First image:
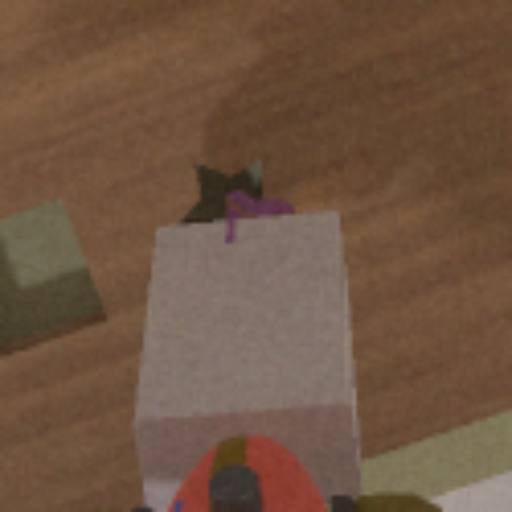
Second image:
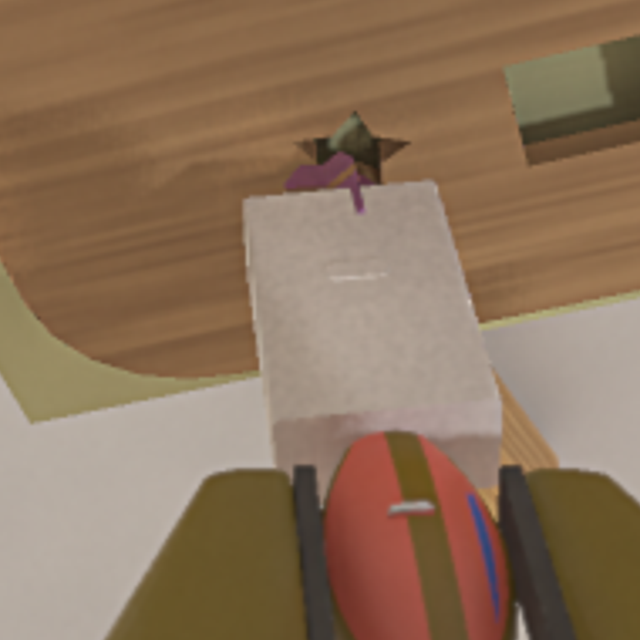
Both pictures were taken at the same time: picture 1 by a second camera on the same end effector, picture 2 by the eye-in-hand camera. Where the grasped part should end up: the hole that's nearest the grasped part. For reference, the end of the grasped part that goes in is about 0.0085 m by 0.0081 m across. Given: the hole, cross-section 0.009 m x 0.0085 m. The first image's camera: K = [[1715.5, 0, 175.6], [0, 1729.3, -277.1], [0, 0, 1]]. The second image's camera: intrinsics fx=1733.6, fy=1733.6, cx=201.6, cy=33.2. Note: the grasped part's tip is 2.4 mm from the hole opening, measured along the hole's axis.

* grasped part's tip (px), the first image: [253, 217]
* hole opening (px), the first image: [231, 207]
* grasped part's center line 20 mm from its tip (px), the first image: [250, 378]
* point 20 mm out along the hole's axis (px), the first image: [233, 319]
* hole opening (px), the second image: [350, 155]
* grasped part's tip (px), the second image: [329, 179]
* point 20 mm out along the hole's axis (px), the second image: [376, 366]
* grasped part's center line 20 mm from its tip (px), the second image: [368, 361]
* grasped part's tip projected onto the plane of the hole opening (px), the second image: [327, 156]
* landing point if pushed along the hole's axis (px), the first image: [253, 205]

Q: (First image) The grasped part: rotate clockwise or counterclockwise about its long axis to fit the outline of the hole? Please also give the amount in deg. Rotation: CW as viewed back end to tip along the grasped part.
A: 13 degrees counterclockwise

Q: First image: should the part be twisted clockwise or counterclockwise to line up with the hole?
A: counterclockwise

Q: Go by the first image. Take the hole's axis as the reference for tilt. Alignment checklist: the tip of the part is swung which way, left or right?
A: right

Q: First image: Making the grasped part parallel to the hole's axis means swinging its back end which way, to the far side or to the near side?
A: near side
